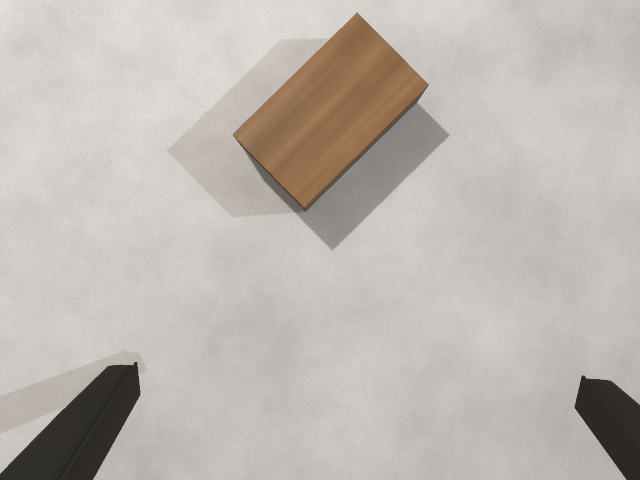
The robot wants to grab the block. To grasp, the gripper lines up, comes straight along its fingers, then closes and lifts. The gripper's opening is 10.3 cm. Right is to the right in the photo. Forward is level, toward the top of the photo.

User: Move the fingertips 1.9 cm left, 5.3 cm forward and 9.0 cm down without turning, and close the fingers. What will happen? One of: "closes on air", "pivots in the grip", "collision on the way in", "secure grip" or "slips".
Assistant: slips
